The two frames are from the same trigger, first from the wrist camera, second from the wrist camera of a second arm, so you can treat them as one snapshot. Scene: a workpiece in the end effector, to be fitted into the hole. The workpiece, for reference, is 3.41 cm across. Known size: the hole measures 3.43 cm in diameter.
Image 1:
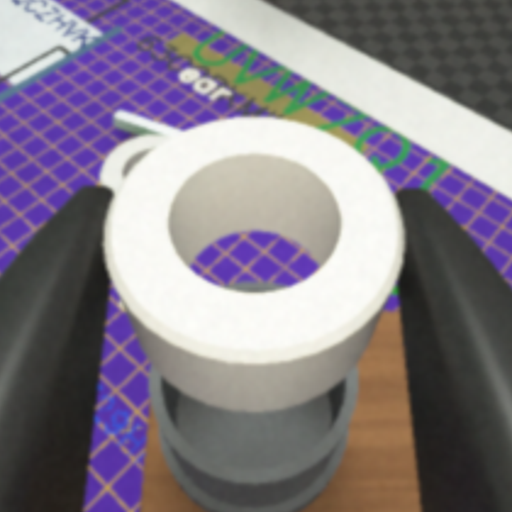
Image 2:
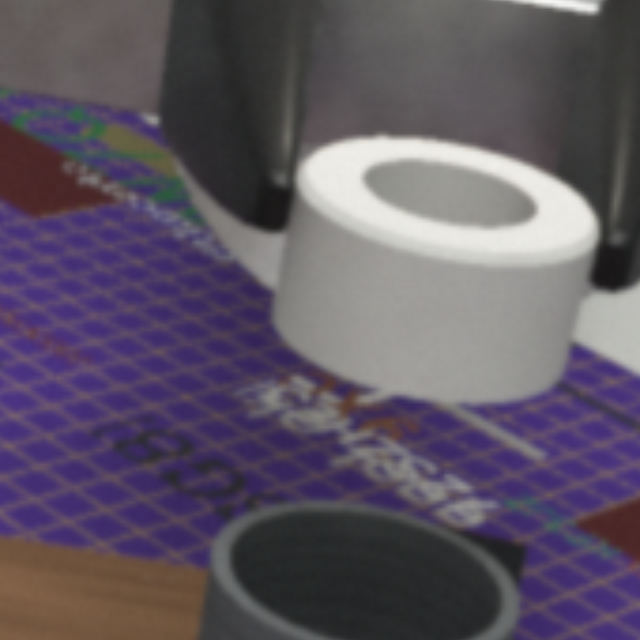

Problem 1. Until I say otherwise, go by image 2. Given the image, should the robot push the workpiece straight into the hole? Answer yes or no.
Yes. It's lined up and straight, so slide it straight in.
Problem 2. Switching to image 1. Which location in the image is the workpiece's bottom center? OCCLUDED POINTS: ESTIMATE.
(254,288)
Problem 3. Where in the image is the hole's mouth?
(254,371)
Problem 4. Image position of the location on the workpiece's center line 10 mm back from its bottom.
(255,249)
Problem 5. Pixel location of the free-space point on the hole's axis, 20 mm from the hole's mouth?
(254,324)
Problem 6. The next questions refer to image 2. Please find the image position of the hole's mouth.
(366,576)
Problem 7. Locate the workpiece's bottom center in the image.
(418,336)
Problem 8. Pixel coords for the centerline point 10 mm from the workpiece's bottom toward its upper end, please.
(437,251)
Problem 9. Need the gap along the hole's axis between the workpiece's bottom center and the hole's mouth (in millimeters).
31.3
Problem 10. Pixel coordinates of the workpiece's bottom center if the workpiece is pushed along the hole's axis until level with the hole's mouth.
(366,577)
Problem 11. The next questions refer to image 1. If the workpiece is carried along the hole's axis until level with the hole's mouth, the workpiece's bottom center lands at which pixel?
(254,371)
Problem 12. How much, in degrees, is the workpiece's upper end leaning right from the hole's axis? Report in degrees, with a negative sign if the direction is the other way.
0
